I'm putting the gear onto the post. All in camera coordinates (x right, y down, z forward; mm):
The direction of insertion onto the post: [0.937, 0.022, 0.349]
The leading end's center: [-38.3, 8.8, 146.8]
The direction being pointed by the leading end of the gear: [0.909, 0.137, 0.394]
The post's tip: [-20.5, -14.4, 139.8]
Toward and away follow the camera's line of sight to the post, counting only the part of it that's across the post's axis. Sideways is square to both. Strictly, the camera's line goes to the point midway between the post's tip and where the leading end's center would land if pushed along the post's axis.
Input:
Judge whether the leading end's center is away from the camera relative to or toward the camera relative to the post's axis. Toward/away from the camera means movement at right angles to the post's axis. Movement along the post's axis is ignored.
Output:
away

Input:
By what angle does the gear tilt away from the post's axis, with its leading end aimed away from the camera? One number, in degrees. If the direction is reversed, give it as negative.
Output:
+3

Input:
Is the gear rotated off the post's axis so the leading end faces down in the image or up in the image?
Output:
down

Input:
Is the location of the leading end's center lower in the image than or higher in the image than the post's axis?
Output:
lower
